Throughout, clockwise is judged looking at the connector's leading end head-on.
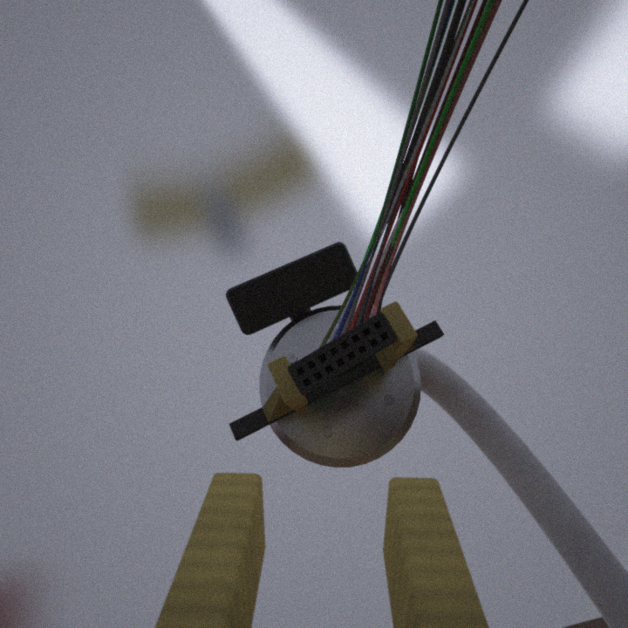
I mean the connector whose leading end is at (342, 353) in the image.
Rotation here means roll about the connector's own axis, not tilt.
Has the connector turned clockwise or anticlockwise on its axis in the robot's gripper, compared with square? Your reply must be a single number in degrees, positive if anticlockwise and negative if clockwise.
+4

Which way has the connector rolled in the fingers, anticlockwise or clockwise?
Anticlockwise
